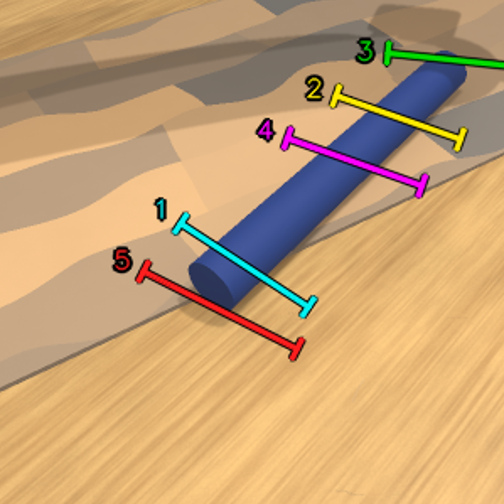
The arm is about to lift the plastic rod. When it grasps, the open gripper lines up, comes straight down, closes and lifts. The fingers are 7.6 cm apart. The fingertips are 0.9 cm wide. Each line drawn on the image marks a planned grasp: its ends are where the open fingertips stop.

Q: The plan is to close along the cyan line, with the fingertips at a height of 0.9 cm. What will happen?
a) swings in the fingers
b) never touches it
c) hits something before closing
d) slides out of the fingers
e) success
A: e
